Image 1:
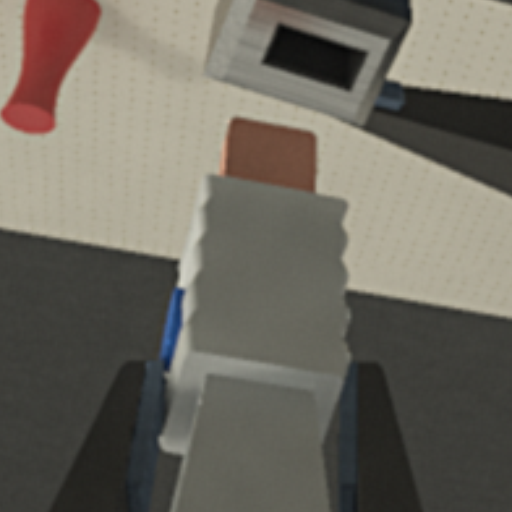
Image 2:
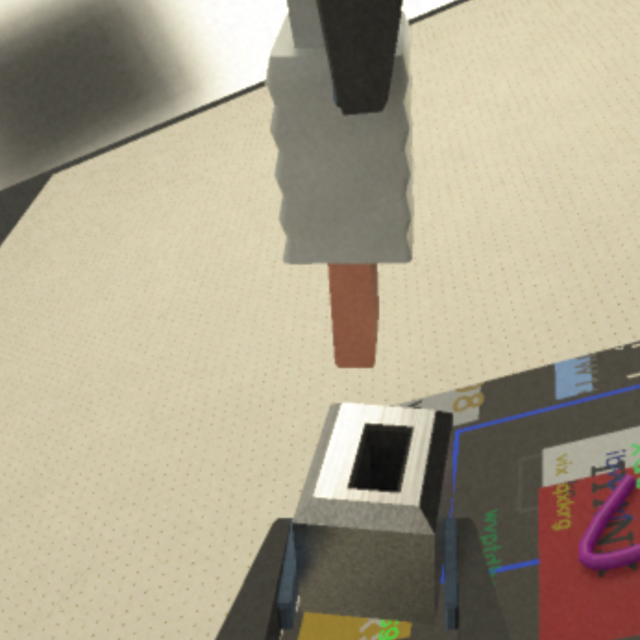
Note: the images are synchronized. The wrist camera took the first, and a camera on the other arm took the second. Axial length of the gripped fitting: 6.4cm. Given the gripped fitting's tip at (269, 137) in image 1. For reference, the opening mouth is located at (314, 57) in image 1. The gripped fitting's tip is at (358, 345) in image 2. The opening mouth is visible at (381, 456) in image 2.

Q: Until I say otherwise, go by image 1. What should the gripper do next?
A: Turn the gripped fitting 7 degrees clockwise, as seen from its rear end. Move the gripped fitting 5.1 mm to the right and 2.1 mm nearer to the camera. Then guide it straight in.
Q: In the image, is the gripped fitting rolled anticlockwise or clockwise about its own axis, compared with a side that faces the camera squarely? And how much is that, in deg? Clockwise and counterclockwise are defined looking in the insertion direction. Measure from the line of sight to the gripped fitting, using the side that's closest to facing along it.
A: clockwise, 9 degrees
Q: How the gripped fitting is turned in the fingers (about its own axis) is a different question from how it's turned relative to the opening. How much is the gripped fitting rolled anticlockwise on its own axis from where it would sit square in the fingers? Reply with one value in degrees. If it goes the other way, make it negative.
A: -14
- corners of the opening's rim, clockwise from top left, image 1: (280, 27), (363, 54), (348, 87), (266, 61)
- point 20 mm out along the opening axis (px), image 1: (310, 150)
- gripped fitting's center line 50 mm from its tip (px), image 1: (247, 468)
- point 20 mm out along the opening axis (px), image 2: (377, 337)
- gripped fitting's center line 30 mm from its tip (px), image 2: (347, 142)
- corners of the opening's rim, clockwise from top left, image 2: (368, 425), (409, 429), (396, 489), (352, 485)
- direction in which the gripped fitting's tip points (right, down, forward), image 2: [0.00, 0.87, 0.49]
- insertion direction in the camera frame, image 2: [0.00, 0.88, 0.48]
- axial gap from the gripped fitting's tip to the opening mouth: 15.3 mm
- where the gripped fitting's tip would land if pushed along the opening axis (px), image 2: (362, 433)
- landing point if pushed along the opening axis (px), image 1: (276, 68)
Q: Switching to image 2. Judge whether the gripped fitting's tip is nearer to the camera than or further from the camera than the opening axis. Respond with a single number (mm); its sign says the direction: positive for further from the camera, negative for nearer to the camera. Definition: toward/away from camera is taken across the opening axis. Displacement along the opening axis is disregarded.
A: 5.0
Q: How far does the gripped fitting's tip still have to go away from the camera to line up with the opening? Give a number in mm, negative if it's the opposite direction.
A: -5.0
